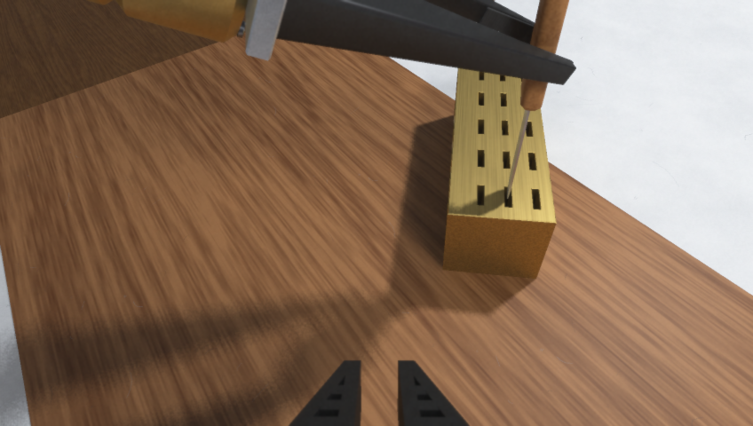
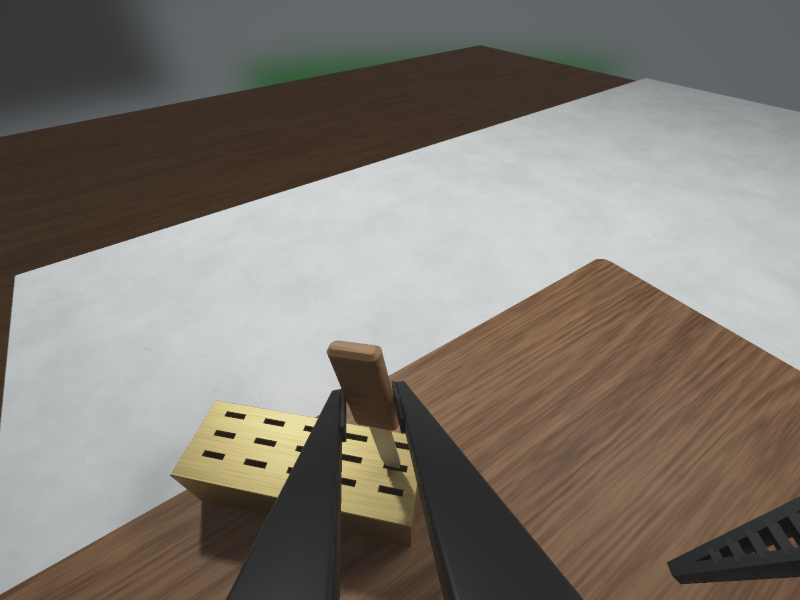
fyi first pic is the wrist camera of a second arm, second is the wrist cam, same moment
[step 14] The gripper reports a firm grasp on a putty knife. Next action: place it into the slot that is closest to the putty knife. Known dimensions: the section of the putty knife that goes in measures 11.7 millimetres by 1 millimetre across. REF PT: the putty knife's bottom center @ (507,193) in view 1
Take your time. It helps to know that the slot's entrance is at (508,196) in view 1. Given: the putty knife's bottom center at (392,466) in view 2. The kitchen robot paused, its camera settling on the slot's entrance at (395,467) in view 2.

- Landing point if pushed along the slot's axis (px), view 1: (507,194)
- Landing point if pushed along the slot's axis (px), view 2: (392,467)
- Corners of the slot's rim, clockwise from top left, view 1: (504,186), (511,187), (512,207), (505,206)
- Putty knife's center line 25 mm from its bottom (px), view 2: (386,446)

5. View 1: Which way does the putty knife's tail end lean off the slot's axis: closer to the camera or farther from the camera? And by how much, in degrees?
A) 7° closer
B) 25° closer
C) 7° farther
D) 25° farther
C

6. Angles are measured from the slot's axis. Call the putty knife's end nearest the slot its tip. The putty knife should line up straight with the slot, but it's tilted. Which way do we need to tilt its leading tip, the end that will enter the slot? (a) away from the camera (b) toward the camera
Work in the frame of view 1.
a

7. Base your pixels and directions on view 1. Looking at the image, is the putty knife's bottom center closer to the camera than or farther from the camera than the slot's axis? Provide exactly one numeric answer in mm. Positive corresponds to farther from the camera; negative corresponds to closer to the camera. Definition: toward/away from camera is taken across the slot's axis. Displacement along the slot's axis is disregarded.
1.3

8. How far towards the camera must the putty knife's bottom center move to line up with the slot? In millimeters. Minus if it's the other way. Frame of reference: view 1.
1.3

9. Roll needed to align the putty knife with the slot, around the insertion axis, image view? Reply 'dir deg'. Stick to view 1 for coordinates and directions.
ccw 5

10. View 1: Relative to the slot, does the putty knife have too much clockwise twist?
Yes.

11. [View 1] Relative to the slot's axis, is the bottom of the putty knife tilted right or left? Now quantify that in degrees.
1° left
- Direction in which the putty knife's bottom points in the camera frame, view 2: [0.14, 0.74, 0.66]

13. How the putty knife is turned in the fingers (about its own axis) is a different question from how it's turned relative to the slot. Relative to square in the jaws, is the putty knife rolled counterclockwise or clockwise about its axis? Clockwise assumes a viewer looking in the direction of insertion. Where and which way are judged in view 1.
Clockwise
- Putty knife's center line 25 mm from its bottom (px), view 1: (517,151)
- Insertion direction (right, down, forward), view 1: [0.06, 0.67, 0.74]

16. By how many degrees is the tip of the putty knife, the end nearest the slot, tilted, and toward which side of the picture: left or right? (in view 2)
6° to the right
